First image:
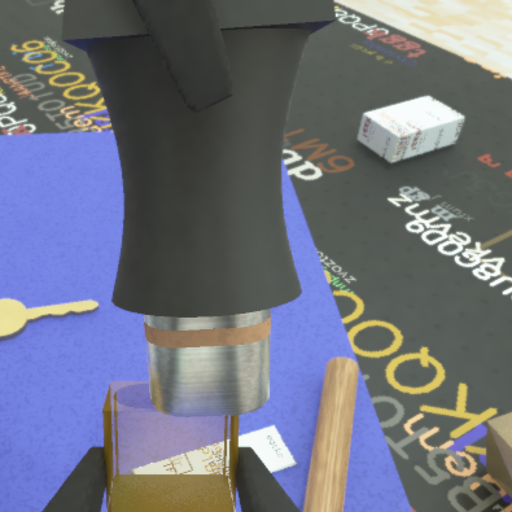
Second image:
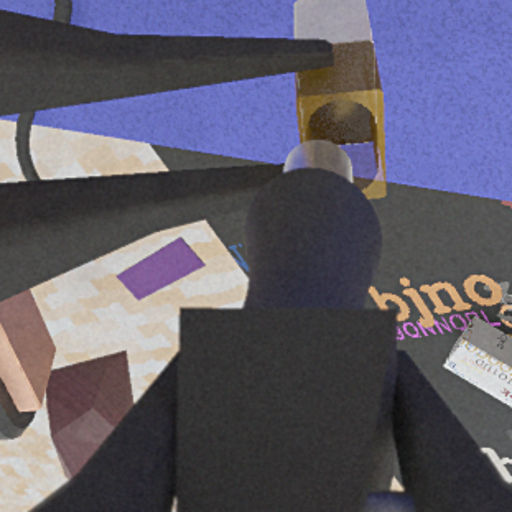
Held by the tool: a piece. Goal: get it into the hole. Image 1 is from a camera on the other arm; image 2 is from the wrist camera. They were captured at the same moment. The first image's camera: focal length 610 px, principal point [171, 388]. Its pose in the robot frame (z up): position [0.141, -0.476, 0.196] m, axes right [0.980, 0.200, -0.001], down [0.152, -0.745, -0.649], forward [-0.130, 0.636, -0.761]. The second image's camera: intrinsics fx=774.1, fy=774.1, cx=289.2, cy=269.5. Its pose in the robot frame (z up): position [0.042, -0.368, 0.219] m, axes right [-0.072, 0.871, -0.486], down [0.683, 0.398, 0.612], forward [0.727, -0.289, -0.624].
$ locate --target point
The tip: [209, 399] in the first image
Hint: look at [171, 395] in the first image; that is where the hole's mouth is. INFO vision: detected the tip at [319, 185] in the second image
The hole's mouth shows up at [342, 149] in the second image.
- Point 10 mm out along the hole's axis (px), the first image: [171, 340]
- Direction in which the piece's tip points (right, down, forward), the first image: [0.06, 0.90, 0.43]
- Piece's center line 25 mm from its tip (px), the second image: [310, 267]
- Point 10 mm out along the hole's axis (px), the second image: [346, 181]
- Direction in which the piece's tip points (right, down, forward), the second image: [0.09, -0.62, 0.78]
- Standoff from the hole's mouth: 1.0 mm
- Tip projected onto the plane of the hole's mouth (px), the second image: [319, 182]
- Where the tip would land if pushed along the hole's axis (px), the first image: [209, 405]

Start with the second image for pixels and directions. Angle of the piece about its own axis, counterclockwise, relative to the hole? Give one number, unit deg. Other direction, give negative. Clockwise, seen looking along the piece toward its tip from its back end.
-2

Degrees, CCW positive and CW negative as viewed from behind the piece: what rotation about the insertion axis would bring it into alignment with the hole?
2°

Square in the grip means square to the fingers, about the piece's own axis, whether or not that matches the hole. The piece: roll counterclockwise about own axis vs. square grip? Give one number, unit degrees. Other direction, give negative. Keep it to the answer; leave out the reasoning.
5

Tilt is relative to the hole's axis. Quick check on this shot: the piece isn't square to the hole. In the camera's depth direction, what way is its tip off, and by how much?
Away from the camera, 3°

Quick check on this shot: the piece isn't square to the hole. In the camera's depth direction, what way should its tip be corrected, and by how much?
Toward the camera, 3°

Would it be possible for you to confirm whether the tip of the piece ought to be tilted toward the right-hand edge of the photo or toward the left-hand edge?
It ought to be tilted toward the left-hand edge.

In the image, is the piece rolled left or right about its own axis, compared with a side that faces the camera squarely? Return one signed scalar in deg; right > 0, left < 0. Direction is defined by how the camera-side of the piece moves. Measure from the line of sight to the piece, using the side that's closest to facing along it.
-8

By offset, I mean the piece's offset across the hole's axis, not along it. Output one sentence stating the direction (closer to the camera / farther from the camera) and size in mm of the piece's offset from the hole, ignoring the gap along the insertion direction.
The piece is 6.5 mm farther from the camera.
